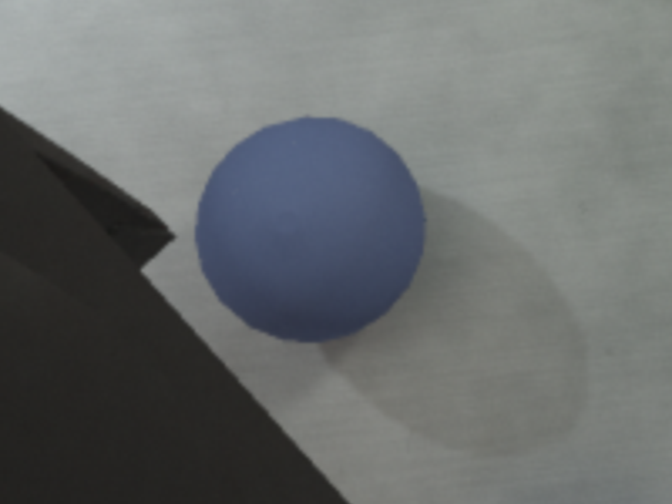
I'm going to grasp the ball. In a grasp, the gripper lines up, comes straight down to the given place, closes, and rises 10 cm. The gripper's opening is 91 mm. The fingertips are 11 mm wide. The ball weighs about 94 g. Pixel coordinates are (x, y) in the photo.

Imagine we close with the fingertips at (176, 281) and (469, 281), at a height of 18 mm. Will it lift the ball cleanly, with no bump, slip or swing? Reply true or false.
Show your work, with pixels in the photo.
Way in: clear.
The fingers overlap it by 47 mm from their tips.
Width at the pads: 63 mm
Once gripped, the pads press on it about 20° from head-on.
Weight: about 94 g
Center of mass: (313, 228), 16 mm horizontally from the middle of where it's gripped
The pads can hold that.
Answer: true
